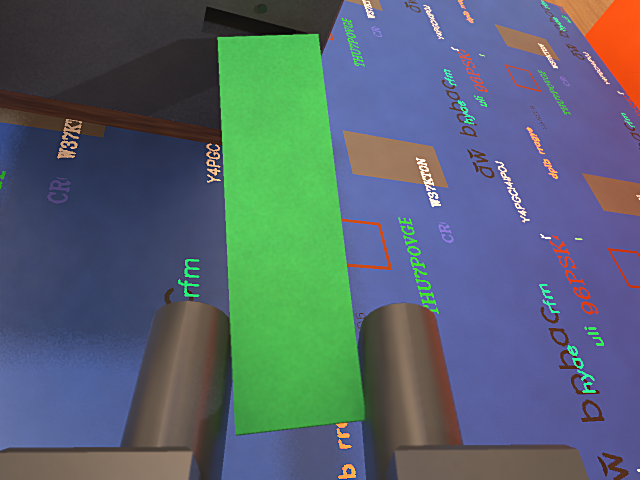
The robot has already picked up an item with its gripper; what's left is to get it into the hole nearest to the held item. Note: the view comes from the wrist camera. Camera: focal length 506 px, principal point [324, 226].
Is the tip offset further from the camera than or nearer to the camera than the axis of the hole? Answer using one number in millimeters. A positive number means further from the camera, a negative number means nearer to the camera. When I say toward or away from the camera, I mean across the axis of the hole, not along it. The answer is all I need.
1.1
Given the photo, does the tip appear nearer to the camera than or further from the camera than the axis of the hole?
Further
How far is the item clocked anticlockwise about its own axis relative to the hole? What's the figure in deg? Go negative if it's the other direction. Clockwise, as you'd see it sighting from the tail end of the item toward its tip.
18
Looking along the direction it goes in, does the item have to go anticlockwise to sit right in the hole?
No
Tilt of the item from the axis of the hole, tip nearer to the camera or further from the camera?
Nearer
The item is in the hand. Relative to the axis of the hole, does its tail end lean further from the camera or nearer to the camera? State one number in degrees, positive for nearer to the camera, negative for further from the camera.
-17
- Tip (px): [268, 43]
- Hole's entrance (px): [255, 32]
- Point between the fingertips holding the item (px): [296, 336]
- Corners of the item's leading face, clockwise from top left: [217, 36], [318, 33], [316, 49], [220, 52]
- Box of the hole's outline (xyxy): [201, 6, 307, 56]
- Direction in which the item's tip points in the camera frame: [-0.11, -0.94, 0.33]
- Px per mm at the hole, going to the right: 4.6
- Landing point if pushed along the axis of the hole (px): [268, 36]
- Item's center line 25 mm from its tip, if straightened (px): [275, 120]
